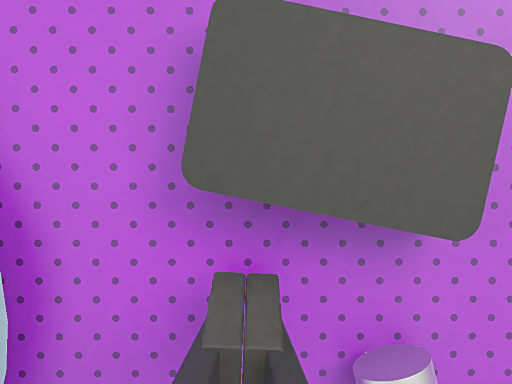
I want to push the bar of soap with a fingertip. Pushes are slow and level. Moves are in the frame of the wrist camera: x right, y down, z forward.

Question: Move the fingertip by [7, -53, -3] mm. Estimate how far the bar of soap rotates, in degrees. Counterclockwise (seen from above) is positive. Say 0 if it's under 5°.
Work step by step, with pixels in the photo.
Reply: The push goes from [245, 291] to [266, 123].
In the photo, it goes mostly up.
The center of mass is at [339, 122].
The push's line passes left of the center of mass.
Pushing up, left of the center of mass, turns it clockwise.
Answer: -25
